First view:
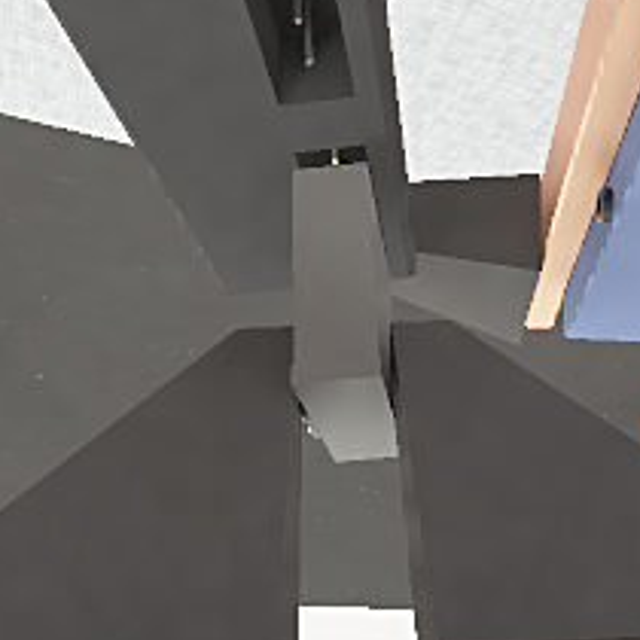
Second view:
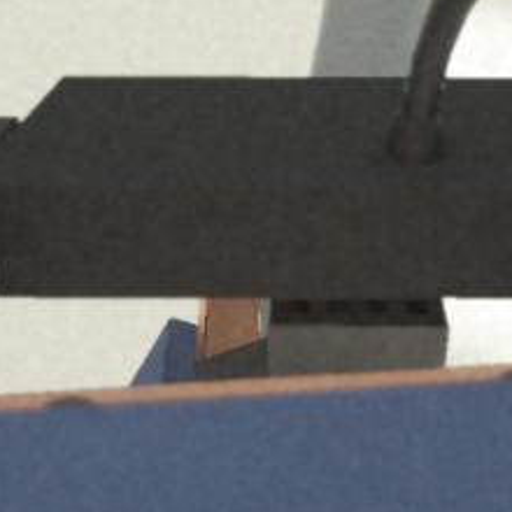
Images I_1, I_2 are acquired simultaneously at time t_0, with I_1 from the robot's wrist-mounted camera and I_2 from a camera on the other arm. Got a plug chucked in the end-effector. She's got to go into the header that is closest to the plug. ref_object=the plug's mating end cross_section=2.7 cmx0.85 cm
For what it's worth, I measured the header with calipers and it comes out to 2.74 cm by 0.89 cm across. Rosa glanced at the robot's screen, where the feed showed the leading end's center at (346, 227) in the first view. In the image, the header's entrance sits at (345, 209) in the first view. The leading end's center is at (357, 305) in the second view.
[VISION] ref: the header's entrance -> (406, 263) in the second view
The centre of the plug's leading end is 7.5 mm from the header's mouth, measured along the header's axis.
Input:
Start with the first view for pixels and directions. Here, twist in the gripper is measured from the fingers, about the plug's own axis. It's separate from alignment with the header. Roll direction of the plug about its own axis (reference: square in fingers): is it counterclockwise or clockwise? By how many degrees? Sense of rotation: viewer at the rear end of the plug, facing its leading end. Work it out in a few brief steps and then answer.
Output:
Across its leading end, its midline runs from (313, 230) to (379, 224)
Square in the fingers, that would run from (313, 228) to (379, 226)
So it's rolled about 7° counterclockwise
=> 7° counterclockwise
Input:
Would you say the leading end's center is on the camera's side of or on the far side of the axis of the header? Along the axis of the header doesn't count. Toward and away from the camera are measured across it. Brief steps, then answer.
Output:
The first view: leading end at (346, 227), header at (345, 209)
The second view: leading end at (357, 305), header at (406, 263)
Let g be the gap along the axis, d the offset away from the first view's camera, and s the offset to the right in the first view
s ≈ 0.0 mm
In the first view it looks 2.3 mm out along the axis: 0.84 g + 0.55 d = 2.3
In the second view it looks -6.9 mm across the axis (right is positive): 0.96 d + 0.28 s = -6.9
Solving: g = 7.4 mm, d = -7.2 mm
=> Camera's side
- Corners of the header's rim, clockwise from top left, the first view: (294, 152), (365, 145), (386, 254), (329, 260)
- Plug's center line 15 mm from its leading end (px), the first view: (351, 334)
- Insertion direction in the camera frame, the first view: [-0.06, -0.90, 0.43]
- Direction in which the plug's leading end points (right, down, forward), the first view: [-0.06, -0.90, 0.43]
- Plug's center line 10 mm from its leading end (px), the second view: (355, 351)
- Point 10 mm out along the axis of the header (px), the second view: (402, 312)
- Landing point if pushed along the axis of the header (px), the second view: (358, 267)
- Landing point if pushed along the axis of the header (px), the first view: (344, 178)
